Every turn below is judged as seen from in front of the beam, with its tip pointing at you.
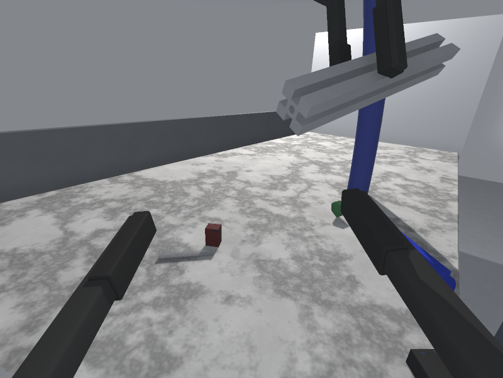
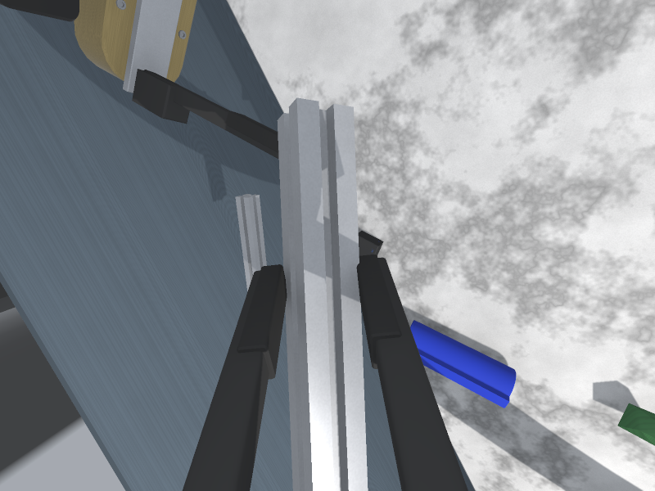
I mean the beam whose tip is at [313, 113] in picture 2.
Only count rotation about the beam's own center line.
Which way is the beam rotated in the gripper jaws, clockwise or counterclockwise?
counterclockwise
